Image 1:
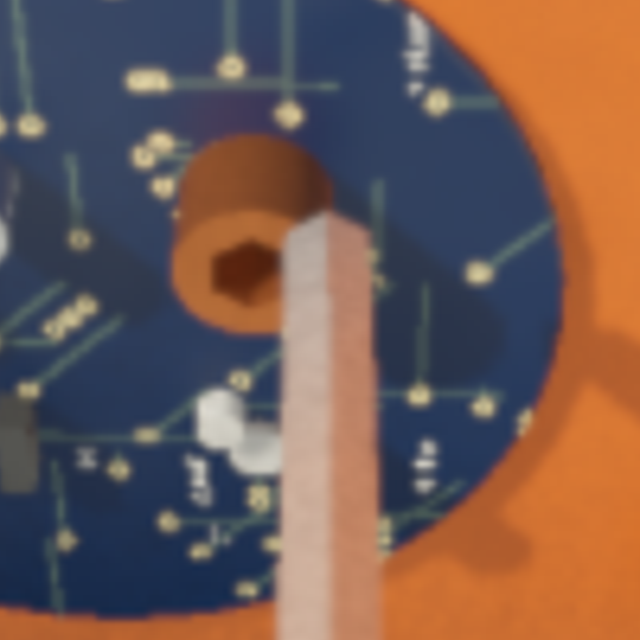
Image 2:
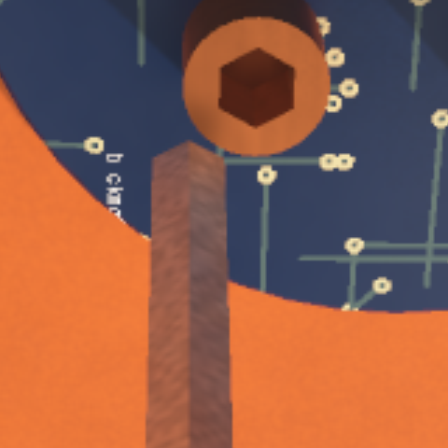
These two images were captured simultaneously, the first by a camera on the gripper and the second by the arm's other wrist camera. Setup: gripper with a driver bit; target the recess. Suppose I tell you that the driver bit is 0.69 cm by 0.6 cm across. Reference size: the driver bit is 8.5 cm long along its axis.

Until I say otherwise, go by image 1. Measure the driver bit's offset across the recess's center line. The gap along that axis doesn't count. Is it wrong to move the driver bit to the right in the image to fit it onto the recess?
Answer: Yes

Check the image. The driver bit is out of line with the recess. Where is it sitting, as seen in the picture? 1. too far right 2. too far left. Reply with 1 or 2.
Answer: 1

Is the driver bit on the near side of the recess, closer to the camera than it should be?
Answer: Yes

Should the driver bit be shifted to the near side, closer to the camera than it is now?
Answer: No

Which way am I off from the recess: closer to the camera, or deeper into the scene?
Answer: Closer to the camera.

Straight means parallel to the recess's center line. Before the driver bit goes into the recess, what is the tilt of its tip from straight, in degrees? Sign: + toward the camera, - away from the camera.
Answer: -8°

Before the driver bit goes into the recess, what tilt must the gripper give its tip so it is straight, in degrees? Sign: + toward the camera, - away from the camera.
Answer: +8°

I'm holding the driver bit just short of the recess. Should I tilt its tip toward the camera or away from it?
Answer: Toward the camera.
